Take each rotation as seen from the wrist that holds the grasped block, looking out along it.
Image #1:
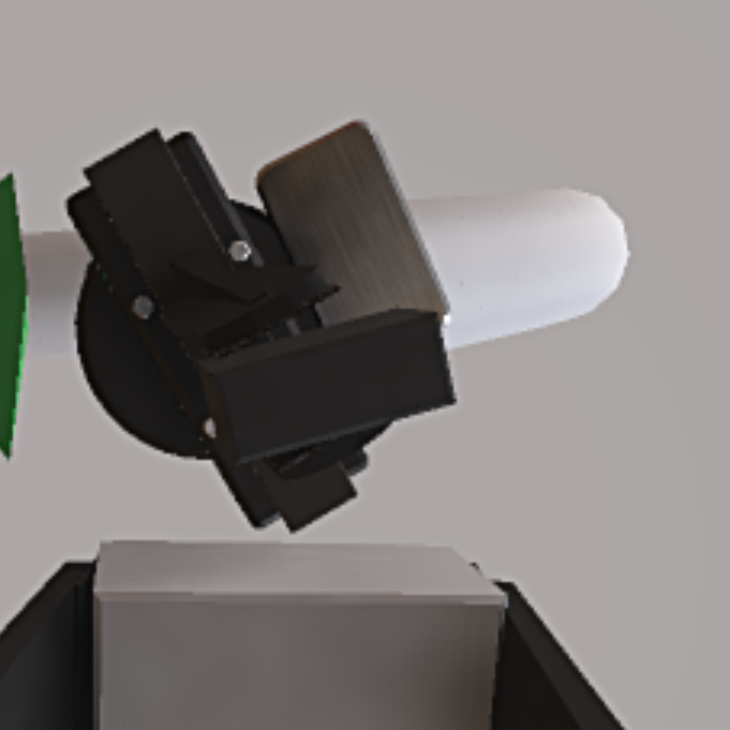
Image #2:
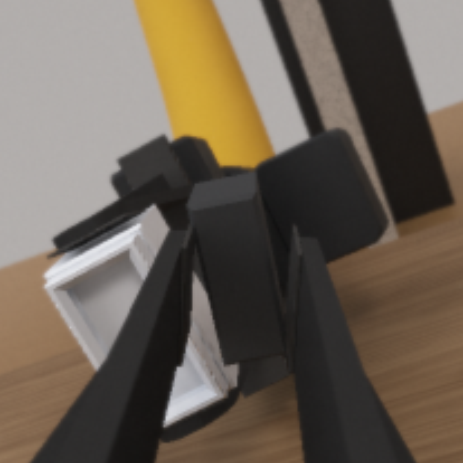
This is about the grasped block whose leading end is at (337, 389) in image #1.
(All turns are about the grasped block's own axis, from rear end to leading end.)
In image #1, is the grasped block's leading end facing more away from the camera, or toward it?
toward
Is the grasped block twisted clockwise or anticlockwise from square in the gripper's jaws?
anticlockwise
